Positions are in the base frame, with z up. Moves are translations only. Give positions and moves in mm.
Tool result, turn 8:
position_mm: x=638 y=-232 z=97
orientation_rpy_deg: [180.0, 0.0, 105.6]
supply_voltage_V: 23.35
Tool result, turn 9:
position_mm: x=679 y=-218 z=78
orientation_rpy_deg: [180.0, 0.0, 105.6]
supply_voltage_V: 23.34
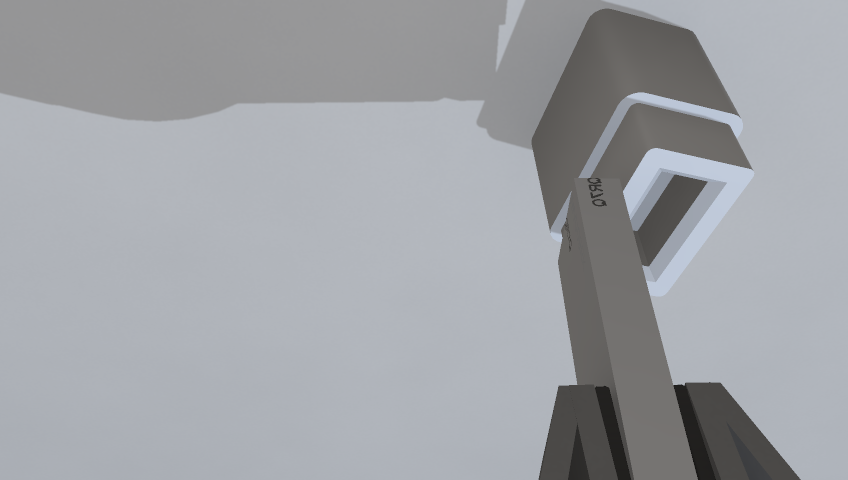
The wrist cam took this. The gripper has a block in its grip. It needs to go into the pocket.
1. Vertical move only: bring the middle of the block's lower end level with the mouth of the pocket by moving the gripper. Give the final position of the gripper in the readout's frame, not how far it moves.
x=679 y=-218 z=77
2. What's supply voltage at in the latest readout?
23.34 V
